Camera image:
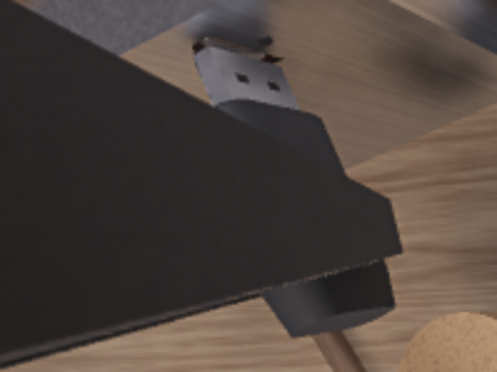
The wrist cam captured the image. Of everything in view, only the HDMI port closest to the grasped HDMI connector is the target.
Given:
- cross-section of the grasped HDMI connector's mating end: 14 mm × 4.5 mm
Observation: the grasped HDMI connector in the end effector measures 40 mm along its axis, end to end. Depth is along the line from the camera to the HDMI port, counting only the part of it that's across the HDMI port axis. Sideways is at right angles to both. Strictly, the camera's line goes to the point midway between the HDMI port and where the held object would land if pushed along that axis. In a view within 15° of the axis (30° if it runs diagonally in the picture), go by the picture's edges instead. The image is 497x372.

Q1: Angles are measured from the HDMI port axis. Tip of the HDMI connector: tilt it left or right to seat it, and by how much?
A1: Right by 5.1°
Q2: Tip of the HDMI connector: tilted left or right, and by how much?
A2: Left by 5.1°
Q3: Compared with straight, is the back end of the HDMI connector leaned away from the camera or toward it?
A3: Toward the camera
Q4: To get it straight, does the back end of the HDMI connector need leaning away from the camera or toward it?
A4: Away from the camera
